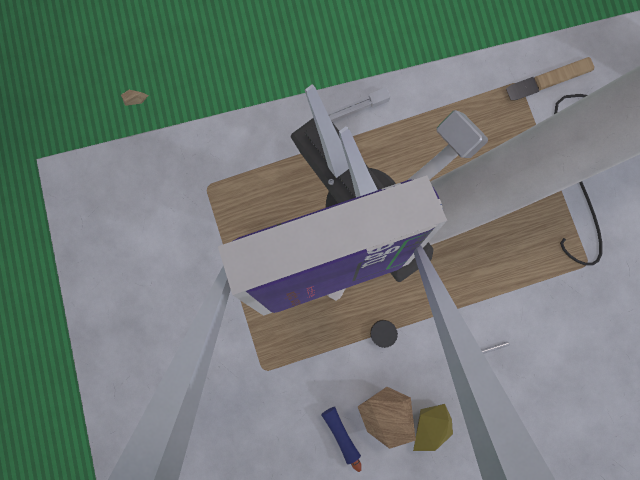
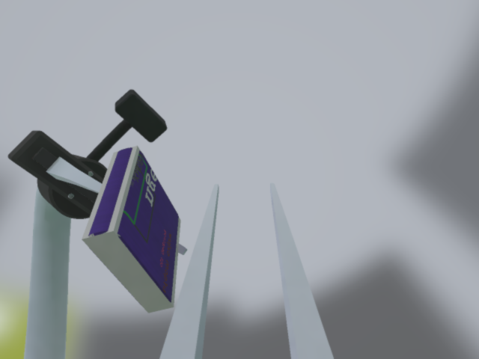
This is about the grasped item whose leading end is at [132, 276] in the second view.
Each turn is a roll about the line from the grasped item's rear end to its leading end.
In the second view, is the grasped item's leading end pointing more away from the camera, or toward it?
Toward
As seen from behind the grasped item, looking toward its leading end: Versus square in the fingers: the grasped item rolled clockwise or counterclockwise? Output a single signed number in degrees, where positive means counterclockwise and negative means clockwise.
19
